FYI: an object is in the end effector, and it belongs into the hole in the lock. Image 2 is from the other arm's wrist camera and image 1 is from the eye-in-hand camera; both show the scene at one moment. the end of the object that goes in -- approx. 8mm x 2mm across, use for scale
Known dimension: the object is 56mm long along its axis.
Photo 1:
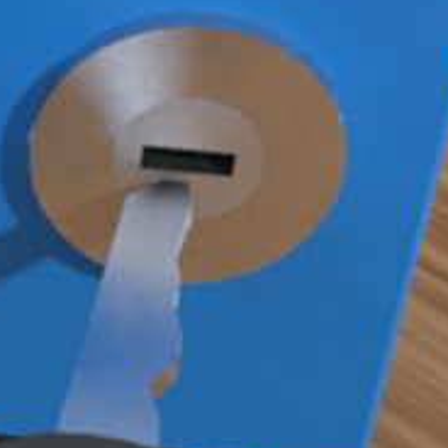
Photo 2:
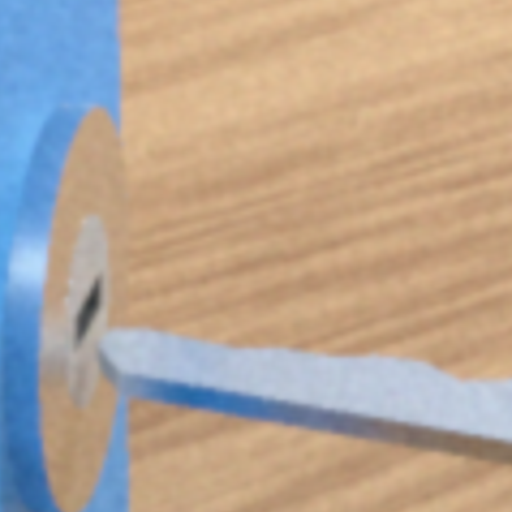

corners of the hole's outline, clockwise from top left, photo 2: (100, 270), (101, 304), (74, 354), (73, 319)
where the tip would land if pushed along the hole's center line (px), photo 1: (175, 180)
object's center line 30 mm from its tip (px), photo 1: (113, 428)
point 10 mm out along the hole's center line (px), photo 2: (225, 321)

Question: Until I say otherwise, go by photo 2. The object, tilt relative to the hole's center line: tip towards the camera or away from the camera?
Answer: away
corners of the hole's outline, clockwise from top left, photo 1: (142, 144), (236, 153), (232, 177), (139, 168)
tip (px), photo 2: (104, 348)

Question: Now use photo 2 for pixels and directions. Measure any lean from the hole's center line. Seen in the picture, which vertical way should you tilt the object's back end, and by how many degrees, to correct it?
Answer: Up, 5°
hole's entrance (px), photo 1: (187, 160)
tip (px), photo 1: (175, 189)
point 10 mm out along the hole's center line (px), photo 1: (193, 232)
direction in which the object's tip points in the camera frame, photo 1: [0.21, -0.44, 0.87]
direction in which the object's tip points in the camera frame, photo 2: [-0.94, -0.15, 0.31]
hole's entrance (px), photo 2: (87, 312)
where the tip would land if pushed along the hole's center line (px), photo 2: (85, 347)

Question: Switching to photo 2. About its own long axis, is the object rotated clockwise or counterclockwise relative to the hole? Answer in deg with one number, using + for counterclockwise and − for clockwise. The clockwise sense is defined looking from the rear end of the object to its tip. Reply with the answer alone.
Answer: 6

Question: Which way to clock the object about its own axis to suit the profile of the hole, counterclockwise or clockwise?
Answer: clockwise
